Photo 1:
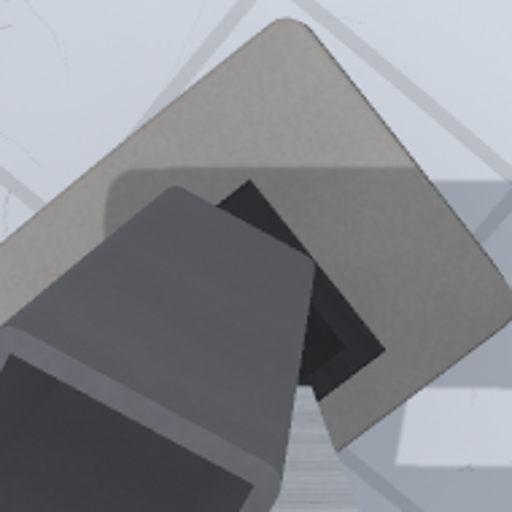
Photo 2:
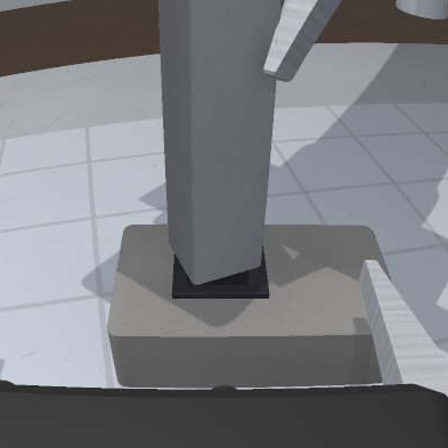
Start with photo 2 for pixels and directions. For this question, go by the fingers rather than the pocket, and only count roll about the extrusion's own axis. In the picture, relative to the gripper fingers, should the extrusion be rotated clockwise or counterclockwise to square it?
It should be rotated counterclockwise.

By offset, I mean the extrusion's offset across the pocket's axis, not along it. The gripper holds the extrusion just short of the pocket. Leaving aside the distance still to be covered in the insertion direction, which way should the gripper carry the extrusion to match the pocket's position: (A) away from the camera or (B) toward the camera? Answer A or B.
A

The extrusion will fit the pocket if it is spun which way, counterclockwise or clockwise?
clockwise

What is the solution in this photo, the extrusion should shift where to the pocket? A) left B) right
B
